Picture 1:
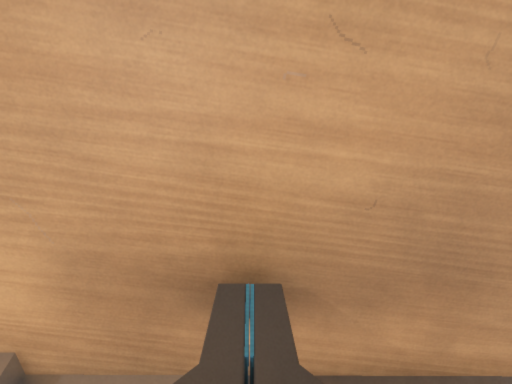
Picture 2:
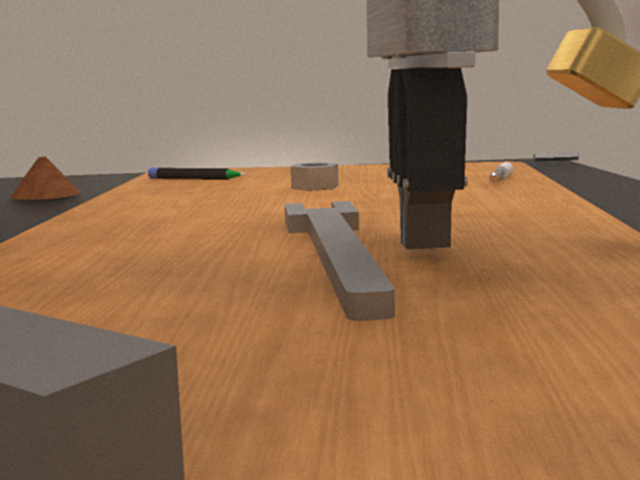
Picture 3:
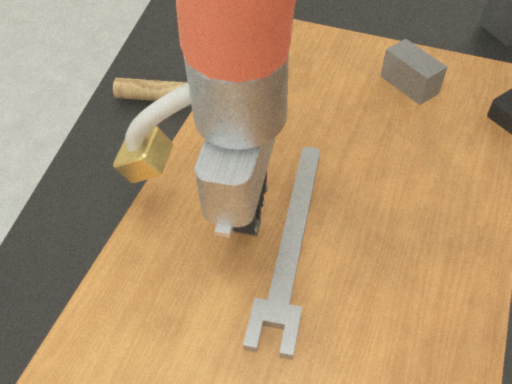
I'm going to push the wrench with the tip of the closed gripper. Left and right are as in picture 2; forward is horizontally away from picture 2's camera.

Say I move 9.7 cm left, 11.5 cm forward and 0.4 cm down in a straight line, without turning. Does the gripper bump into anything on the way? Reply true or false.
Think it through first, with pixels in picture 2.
Path of the gripper's tip: (425, 245) to (240, 217)
Height above the table: 0.5 cm to 0.0 cm
After 3.9 cm, a finger hits the wrench at (347, 237).
Answer: true
